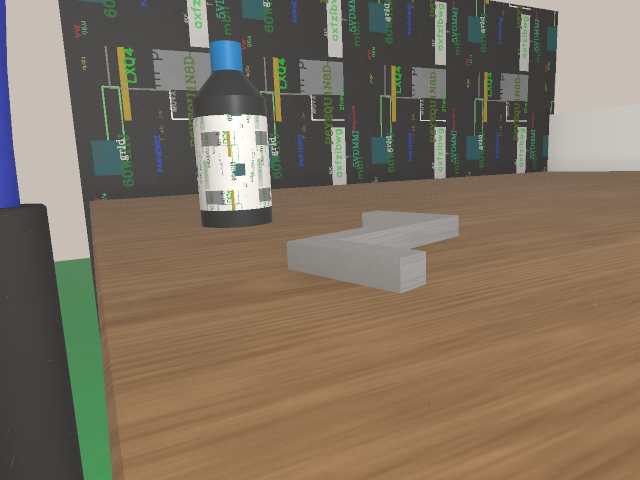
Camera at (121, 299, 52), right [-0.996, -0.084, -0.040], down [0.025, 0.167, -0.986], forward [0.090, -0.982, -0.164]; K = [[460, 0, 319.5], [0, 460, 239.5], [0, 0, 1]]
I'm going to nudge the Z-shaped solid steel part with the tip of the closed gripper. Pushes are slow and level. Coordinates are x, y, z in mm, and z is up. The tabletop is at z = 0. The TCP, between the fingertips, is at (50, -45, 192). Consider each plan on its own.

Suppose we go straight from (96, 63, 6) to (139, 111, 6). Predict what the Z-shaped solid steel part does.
It slides, and turns clockwise by about 10° (seen from above).

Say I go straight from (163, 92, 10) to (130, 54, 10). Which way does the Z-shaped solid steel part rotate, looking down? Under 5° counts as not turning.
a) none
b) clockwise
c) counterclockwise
a

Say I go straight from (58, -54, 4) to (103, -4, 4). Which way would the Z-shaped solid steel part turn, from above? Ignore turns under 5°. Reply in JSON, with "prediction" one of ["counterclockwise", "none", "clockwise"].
{"prediction": "counterclockwise"}

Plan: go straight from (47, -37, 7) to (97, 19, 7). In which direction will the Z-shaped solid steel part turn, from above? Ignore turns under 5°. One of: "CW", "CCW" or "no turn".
no turn

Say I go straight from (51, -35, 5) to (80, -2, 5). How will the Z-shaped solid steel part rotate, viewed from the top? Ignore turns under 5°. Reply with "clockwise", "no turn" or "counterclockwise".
no turn

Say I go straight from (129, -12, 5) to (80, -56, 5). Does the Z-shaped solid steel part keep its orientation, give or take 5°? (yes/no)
no

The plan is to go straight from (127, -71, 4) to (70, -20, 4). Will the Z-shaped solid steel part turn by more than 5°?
Yes

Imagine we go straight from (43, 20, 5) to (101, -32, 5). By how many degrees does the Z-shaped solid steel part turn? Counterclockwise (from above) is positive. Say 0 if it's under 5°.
31

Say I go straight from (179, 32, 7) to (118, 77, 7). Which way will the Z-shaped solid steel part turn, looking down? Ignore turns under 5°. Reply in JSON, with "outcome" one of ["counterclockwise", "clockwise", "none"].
{"outcome": "counterclockwise"}

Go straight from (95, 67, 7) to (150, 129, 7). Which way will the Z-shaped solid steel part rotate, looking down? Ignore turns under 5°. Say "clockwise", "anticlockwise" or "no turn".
clockwise

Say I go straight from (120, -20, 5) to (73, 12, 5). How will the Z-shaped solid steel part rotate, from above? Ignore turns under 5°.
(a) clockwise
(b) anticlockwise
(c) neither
a
